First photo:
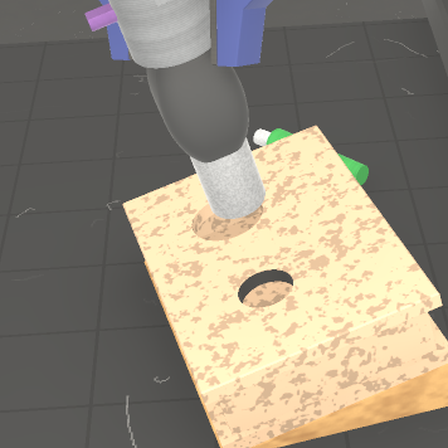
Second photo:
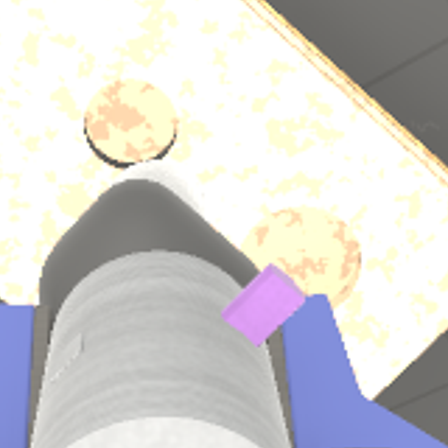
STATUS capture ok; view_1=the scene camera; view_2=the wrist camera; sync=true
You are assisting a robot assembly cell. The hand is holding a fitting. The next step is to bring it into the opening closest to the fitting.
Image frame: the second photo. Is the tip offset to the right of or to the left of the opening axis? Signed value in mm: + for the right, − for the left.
3.8
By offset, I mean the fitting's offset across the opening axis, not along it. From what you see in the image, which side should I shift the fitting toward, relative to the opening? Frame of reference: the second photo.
The left
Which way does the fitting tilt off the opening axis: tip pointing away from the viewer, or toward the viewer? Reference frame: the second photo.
away
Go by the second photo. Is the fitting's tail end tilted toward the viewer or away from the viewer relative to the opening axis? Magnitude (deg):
toward, 2°
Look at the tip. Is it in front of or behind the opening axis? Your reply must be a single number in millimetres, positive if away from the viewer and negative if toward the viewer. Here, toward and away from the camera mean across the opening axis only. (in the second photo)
5.1
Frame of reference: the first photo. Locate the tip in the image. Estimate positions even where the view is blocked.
(238, 201)
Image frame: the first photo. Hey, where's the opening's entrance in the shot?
(265, 288)
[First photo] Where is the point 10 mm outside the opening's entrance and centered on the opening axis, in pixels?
(255, 259)
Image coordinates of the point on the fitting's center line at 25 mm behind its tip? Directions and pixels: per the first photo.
(208, 122)
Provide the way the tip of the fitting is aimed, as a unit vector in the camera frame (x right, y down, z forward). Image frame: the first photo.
[0.28, 0.73, 0.63]
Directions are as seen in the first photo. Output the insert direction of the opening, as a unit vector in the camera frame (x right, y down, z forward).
[0.26, 0.76, 0.60]
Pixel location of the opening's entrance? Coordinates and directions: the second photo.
(130, 125)
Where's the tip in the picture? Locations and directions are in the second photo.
(155, 208)
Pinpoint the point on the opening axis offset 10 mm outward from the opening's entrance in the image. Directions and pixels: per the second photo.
(130, 143)
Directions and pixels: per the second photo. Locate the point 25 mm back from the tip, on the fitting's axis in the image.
(156, 270)
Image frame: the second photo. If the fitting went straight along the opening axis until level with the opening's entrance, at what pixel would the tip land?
(154, 156)
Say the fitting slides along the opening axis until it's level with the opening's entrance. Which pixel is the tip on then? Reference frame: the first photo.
(263, 273)
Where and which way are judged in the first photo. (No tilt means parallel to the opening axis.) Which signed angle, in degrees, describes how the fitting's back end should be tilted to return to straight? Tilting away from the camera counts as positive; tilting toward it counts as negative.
+2°
